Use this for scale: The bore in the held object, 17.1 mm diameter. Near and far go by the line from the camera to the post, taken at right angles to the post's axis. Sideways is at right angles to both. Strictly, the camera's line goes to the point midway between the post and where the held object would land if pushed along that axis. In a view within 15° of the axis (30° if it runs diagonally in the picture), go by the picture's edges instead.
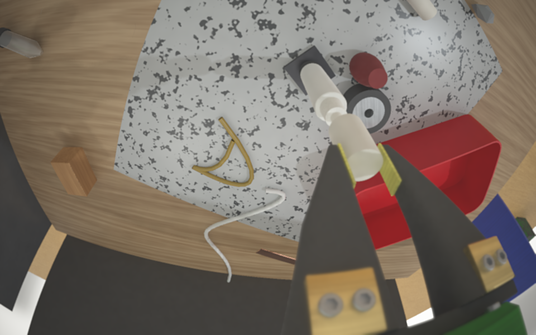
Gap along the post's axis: 0.0087 m
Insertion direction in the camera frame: [-0.01, -0.65, 0.76]
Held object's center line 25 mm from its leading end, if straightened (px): (360, 157)

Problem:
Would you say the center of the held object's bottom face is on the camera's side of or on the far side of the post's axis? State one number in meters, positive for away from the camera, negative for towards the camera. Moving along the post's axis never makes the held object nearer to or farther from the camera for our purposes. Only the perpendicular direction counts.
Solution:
-0.0022

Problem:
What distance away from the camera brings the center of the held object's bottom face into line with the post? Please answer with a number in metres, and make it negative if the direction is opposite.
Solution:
0.0022
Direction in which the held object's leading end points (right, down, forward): [-0.03, -0.69, 0.72]

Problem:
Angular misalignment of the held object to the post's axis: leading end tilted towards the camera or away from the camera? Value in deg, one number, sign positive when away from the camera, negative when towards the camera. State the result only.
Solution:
-4
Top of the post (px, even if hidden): (340, 125)
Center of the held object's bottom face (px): (345, 128)
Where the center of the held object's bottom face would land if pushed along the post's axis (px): (341, 121)
